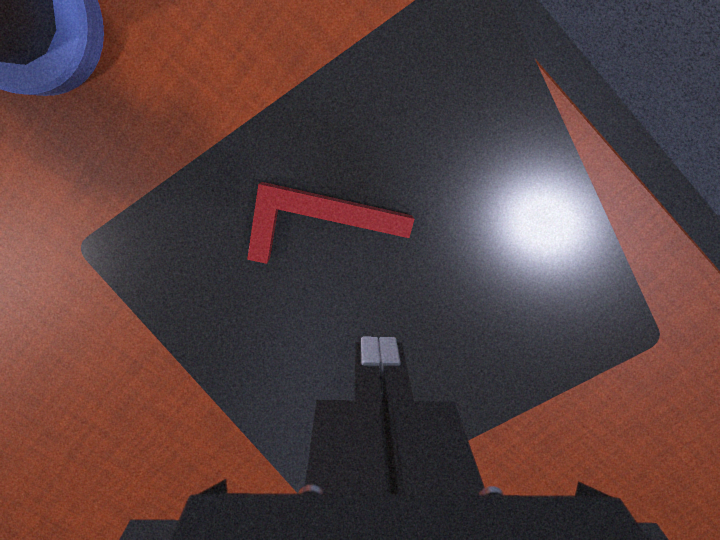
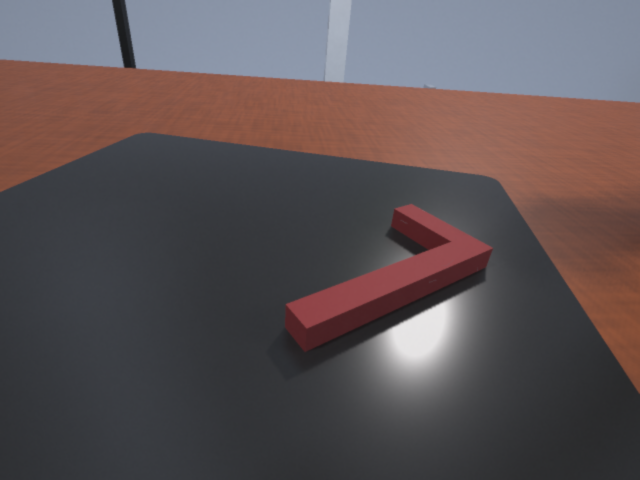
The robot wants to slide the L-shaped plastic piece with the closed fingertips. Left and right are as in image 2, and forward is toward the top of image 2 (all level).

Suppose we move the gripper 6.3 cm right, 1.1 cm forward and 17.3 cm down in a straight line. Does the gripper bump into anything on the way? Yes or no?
Yes
